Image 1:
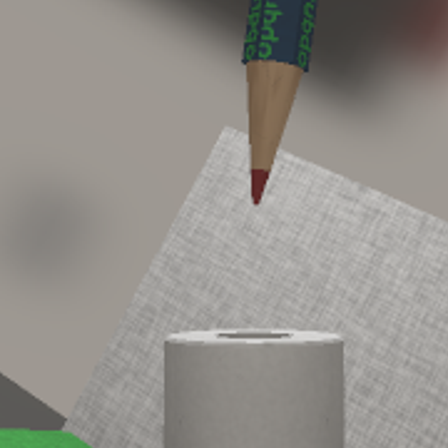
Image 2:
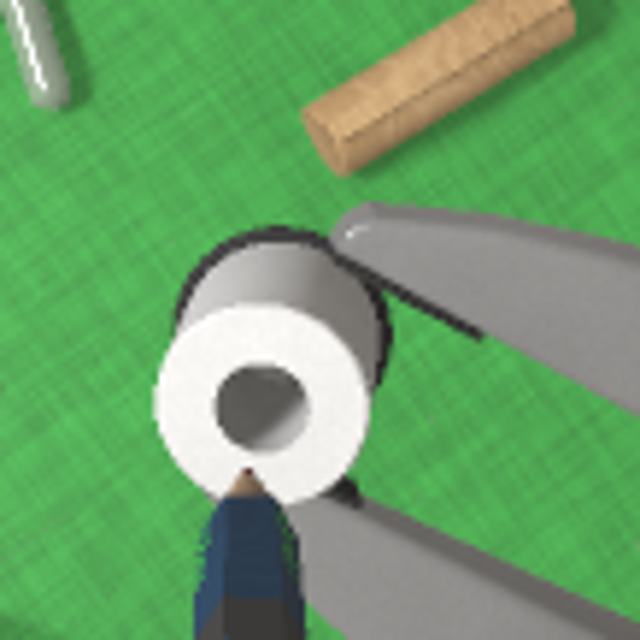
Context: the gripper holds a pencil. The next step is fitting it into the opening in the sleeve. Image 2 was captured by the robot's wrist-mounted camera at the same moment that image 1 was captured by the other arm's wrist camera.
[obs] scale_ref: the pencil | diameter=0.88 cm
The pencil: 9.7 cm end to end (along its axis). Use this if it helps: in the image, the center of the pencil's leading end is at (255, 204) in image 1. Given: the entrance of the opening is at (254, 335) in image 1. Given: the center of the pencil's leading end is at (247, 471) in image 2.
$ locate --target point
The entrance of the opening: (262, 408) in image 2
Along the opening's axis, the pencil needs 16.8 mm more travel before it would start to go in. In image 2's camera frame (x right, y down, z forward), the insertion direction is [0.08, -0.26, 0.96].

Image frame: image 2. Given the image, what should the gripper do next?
Swing the pencil's tail end 5 deg to the left and 7 deg further from the camera, pivoting on its leading end. Then guide it straight in.
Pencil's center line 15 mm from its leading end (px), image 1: (271, 92)
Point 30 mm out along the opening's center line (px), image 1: (253, 105)
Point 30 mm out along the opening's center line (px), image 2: (229, 531)
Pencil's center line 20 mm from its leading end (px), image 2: (248, 543)
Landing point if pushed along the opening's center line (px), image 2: (264, 407)
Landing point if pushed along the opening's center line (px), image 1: (255, 335)
